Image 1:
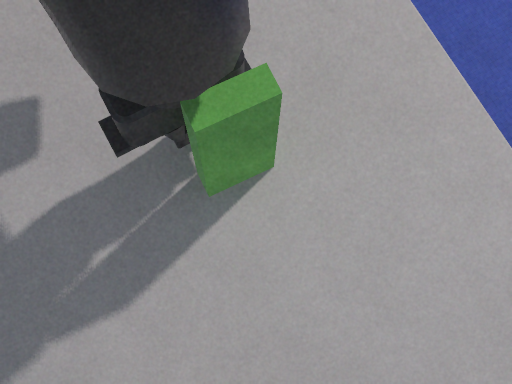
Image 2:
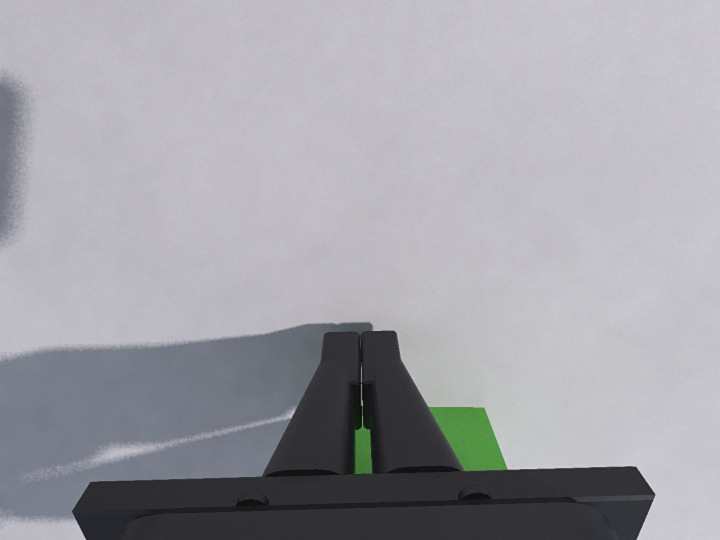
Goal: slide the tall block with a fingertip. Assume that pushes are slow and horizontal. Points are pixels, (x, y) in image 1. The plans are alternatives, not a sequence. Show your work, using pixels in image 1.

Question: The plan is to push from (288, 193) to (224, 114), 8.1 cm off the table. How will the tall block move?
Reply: Center of mass: (233, 139)
The push is 8.1 cm up, and the edge of the base is 1.0 cm past the center of mass.
Tipping takes table friction over about 0.1, and most tables have more.
Answer: It starts to tip over.

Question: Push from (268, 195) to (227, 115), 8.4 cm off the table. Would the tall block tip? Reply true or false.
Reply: Center of mass: (233, 139)
The push is 8.4 cm up, and the edge of the base is 0.8 cm past the center of mass.
Tipping takes table friction over about 0.1, and most tables have more.
Answer: true
